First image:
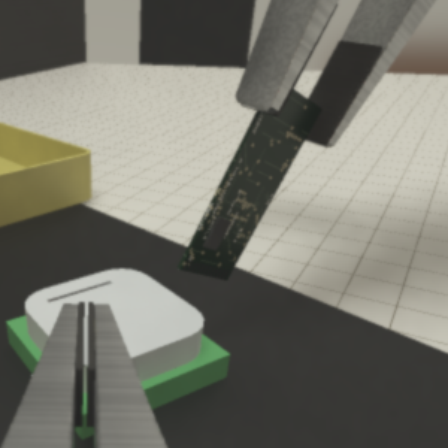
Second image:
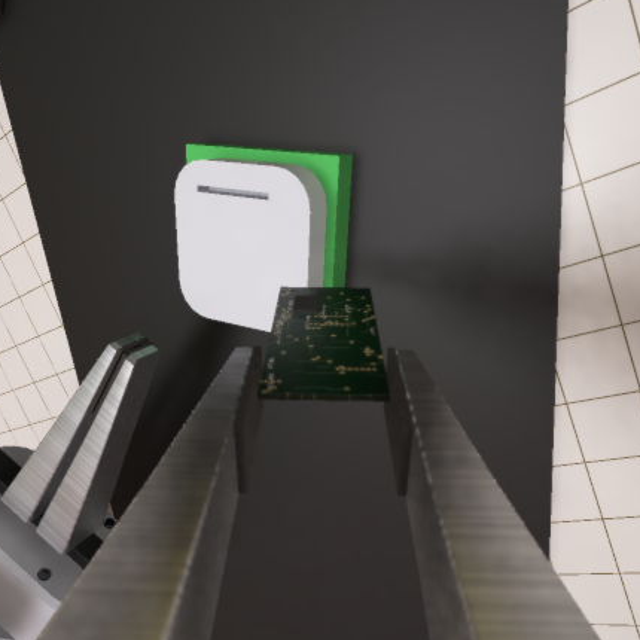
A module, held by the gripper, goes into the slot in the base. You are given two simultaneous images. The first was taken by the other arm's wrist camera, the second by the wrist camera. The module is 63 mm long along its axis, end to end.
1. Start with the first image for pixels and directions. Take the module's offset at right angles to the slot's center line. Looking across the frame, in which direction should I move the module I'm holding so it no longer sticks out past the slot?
To the left.
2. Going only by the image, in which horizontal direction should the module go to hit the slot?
Leftward
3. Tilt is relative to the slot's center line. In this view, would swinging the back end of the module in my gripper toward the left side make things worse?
No
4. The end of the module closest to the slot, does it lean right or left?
It leans left.
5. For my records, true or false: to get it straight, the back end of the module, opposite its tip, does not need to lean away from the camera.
True
